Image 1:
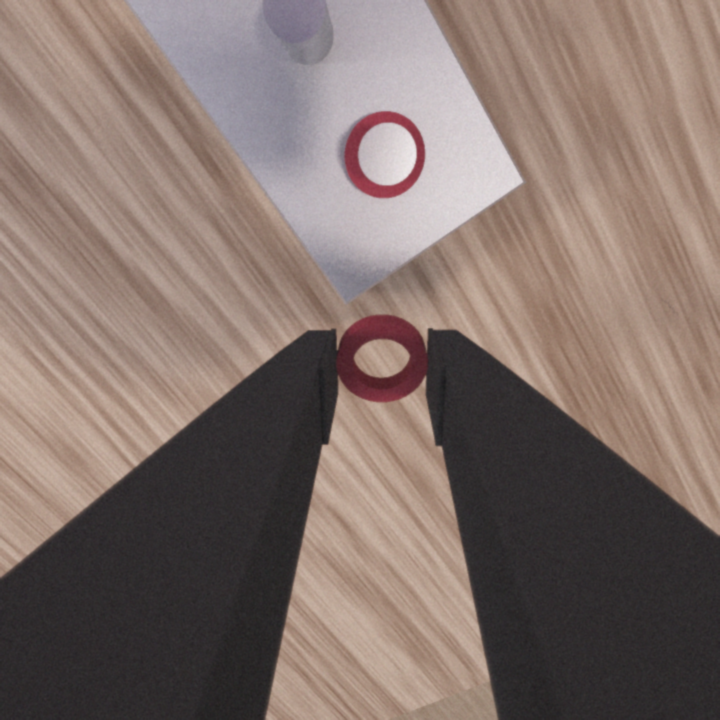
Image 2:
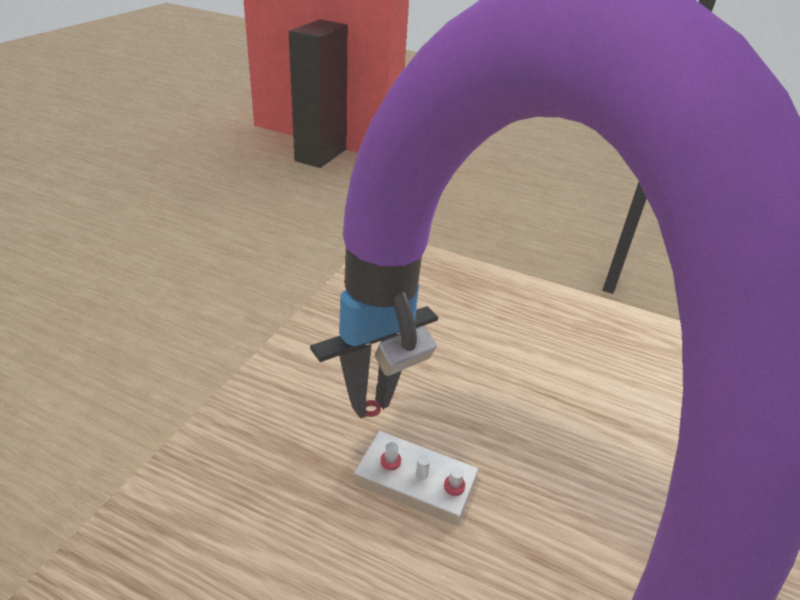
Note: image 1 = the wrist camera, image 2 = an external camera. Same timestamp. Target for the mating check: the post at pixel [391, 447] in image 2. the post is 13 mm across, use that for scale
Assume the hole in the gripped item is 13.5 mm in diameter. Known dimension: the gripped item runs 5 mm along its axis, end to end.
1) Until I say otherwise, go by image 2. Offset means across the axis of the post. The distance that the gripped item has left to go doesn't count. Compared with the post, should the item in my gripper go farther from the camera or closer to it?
It should go closer to the camera.
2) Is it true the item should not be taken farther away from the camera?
Yes
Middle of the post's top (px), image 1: [387, 154]
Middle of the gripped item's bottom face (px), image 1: [381, 353]
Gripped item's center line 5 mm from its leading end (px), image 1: [381, 364]
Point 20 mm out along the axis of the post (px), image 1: [390, 152]
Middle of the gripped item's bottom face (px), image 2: [370, 410]
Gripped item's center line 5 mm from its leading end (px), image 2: [370, 406]
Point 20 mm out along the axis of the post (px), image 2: [393, 434]
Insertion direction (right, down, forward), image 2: [-0.06, 0.79, 0.61]
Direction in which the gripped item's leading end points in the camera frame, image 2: [0.01, 0.86, 0.51]
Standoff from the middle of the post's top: 10.2 mm
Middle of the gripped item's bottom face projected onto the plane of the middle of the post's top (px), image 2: [370, 417]
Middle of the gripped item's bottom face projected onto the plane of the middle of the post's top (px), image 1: [380, 339]
